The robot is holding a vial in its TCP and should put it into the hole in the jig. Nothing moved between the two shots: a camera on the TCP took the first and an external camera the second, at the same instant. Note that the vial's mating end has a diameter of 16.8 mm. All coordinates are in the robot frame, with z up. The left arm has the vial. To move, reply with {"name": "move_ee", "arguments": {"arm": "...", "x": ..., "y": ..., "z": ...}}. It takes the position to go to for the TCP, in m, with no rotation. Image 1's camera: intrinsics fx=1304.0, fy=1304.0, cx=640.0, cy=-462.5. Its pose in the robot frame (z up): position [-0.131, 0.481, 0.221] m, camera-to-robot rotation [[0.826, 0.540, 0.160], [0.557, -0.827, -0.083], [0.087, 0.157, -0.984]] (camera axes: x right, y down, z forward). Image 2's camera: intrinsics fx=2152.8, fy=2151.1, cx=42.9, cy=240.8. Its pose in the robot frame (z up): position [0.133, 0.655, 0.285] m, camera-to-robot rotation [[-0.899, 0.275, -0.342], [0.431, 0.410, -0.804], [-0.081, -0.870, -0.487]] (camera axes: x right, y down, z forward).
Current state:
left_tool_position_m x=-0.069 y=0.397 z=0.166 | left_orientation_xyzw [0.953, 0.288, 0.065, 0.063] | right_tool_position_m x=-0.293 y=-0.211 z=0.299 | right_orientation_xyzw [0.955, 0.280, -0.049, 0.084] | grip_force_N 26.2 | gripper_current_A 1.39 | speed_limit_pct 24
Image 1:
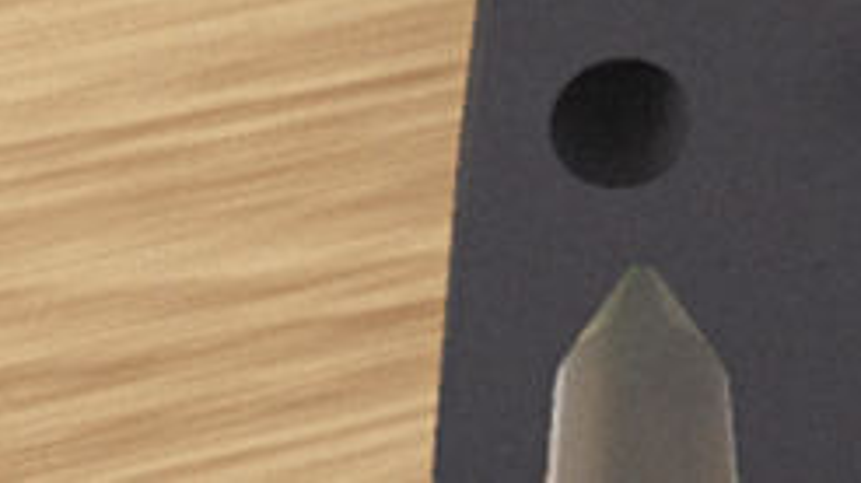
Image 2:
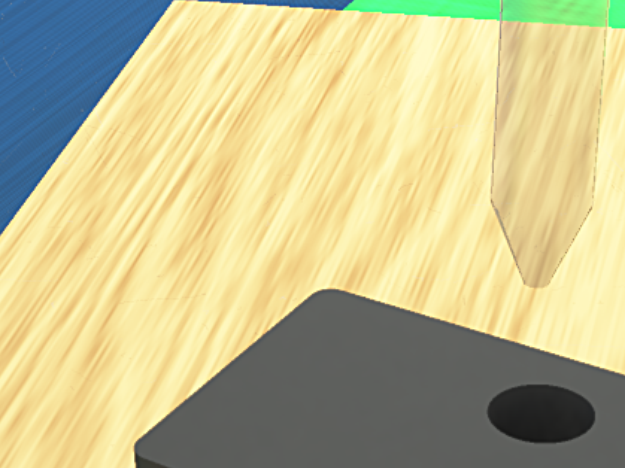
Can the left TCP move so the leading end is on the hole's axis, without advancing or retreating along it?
{"name": "move_ee", "arguments": {"arm": "left", "x": -0.070, "y": 0.398, "z": 0.166}}
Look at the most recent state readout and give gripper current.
1.39 A
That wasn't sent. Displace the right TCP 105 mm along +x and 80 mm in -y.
{"name": "move_ee", "arguments": {"arm": "right", "x": -0.188, "y": -0.291, "z": 0.299}}
